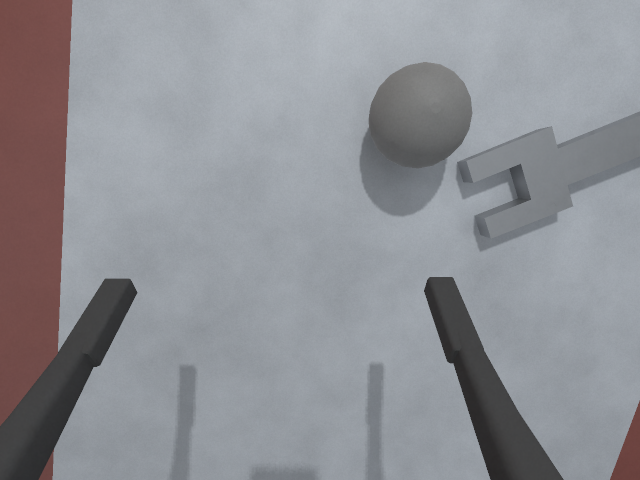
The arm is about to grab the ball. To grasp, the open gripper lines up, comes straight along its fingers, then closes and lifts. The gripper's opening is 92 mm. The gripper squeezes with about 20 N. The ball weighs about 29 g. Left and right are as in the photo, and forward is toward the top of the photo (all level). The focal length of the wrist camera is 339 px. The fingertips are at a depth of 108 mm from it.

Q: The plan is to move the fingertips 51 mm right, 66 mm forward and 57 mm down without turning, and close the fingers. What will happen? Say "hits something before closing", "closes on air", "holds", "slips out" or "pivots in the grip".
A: holds

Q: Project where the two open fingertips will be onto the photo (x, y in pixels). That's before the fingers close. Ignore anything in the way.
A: (300, 103) and (504, 104)

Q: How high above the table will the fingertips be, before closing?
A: 26 mm

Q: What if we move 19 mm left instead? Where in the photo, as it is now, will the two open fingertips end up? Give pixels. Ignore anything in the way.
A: (72, 285) and (364, 284)

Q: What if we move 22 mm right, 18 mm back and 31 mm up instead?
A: (167, 400) and (552, 395)

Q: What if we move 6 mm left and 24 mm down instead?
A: (151, 265) and (389, 264)

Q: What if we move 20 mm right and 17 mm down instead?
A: (214, 270) and (464, 269)

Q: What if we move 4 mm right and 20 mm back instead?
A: (153, 343) and (434, 341)

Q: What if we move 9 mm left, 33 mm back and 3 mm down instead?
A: (121, 376) and (391, 373)
